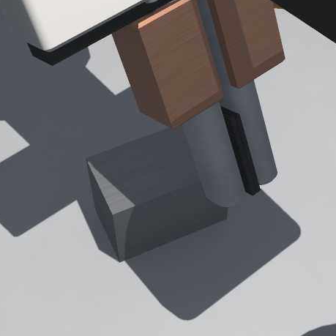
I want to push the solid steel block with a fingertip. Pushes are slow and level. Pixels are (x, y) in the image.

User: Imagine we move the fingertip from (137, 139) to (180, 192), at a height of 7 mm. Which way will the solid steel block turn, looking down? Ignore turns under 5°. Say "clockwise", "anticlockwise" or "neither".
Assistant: clockwise
